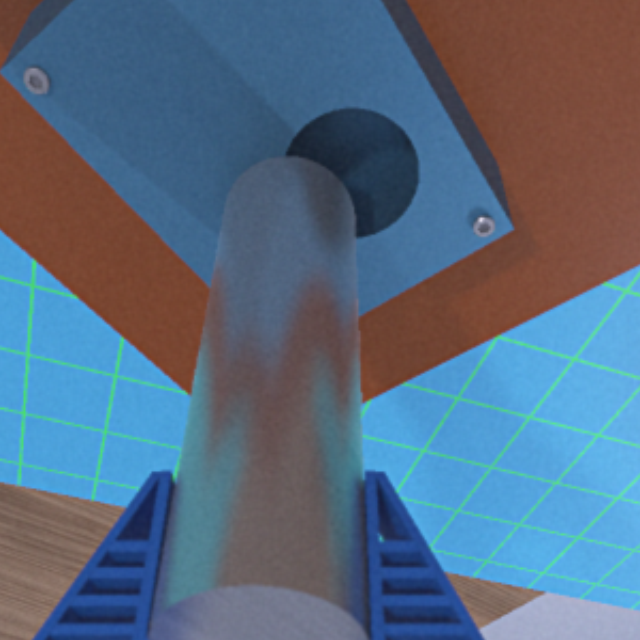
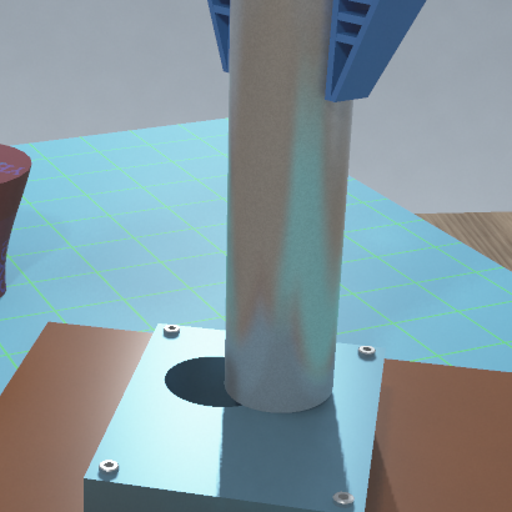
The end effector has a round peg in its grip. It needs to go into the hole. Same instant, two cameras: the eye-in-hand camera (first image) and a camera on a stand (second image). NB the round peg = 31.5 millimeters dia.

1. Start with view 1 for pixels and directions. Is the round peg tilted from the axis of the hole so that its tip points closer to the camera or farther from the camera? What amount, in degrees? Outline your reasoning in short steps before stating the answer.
If it were straight, the round peg would be seen about 32° from end-on
It's seen about 28° from end-on
Its rear end leans 32 - 28 = 4° closer to the camera, so its tip points farther from the camera
Final answer: 4° farther
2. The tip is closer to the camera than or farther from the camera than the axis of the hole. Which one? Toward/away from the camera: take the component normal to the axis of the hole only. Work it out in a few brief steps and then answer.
View 1: tip at (289, 221), hole at (350, 177)
View 2: tip at (278, 384), hole at (218, 380)
Let g be the gap along the axis, d the offset away from view 1's camera, and s the offset to the right in view 1
s ≈ -14.3 mm
In view 1 it looks 8.9 mm out along the axis: 0.49 g + 0.87 d + 0.06 s = 8.9
In view 2 it looks 0.0 mm out along the axis: 0.88 g + 0.34 d + 0.33 s = 0.0
Solving: g = 1.3 mm, d = 10.5 mm
Final answer: farther
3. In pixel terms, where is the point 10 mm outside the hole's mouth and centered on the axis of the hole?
(351, 201)
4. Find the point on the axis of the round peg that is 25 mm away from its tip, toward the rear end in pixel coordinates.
(285, 279)
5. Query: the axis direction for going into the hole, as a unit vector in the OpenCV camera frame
[0.00, -0.80, 0.60]
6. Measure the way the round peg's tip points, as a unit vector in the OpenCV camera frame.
[0.01, -0.76, 0.66]
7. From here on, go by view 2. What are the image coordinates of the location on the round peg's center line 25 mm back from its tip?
(281, 308)
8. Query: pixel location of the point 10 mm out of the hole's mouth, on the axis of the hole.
(219, 350)
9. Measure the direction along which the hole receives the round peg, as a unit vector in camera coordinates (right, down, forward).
[0.01, 0.85, 0.52]
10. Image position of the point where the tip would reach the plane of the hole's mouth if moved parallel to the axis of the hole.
(278, 387)
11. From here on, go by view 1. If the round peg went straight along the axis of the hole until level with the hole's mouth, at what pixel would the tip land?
(289, 218)
